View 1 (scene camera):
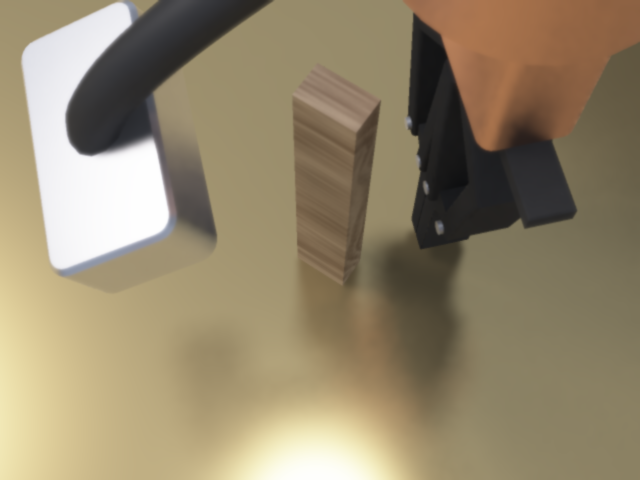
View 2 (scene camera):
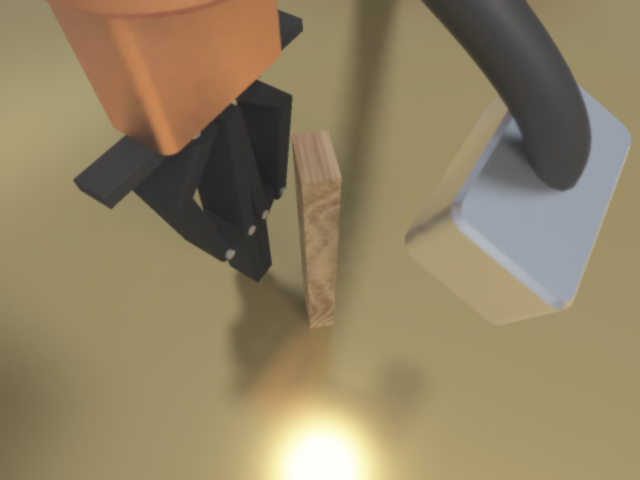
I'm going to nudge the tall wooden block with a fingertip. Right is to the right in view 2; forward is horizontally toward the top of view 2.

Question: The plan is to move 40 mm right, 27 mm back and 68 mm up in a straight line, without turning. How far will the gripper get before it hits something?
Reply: About 34 mm
